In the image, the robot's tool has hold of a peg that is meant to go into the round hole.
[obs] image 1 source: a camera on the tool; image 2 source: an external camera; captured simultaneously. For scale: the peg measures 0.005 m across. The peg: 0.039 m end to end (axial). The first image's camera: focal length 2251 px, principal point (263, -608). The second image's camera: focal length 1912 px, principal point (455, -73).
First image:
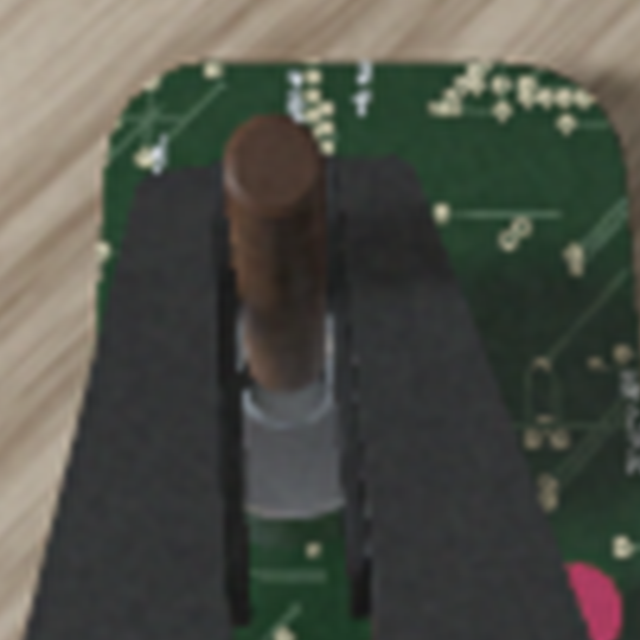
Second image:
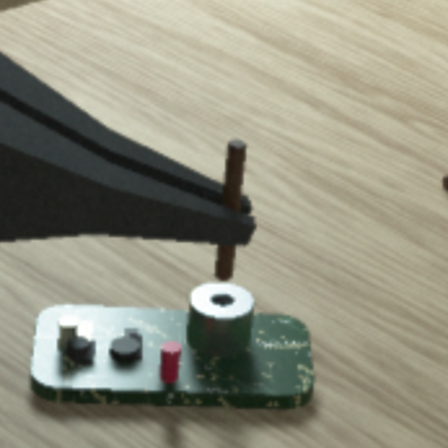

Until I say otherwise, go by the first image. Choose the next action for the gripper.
It's lined up and straight, so slide it straight in.
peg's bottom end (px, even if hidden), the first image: (285, 352)
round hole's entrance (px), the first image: (286, 372)
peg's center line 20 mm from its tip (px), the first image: (280, 266)
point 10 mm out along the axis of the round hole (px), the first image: (284, 334)
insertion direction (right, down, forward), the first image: [0.02, 0.58, 0.81]
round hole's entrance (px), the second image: (222, 299)
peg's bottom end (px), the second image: (223, 277)
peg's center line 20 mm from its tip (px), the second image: (230, 208)
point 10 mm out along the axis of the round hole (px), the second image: (225, 266)
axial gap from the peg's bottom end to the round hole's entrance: 7 mm
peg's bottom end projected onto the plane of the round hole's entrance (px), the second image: (221, 299)
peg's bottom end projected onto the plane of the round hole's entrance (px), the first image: (287, 377)
